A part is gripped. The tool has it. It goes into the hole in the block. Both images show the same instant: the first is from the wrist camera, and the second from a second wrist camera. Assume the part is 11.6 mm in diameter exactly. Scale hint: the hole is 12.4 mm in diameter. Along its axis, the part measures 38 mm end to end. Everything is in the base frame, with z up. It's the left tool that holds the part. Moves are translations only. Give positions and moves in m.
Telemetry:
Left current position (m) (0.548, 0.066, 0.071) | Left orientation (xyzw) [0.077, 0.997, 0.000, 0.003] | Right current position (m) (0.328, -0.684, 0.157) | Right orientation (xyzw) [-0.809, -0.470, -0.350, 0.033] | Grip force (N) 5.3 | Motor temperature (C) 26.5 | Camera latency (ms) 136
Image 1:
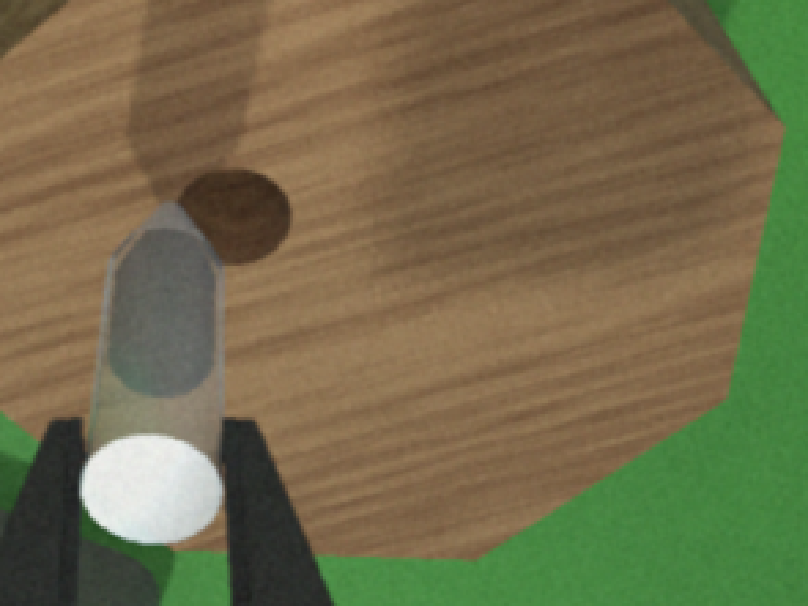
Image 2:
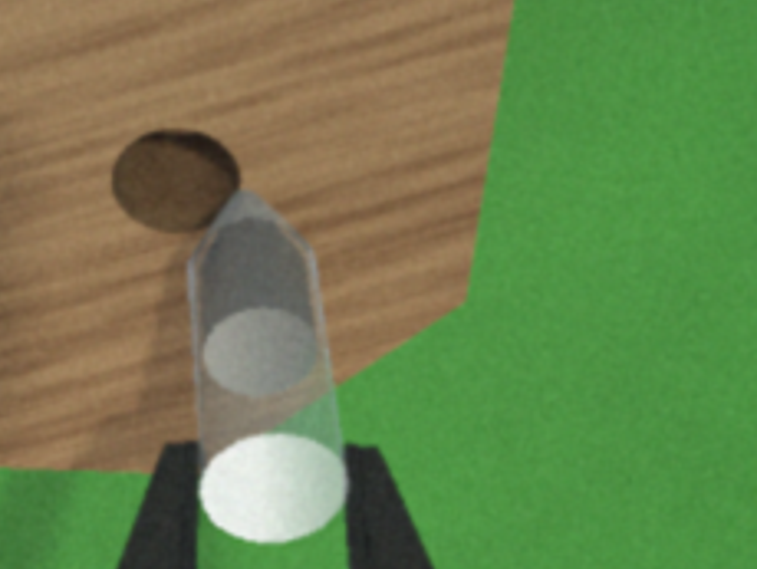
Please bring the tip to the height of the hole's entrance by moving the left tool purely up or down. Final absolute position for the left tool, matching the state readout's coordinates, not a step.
(0.548, 0.066, 0.070)
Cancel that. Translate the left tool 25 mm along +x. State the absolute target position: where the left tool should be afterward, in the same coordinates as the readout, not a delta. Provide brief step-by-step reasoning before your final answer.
Now at (0.548, 0.066, 0.071)
Move by (0.025, 0.000, 0.000)
x: 0.548 + 0.025 = 0.573
y: 0.066 + 0.000 = 0.066
z: 0.071 + 0.000 = 0.071
=> (0.573, 0.066, 0.071)
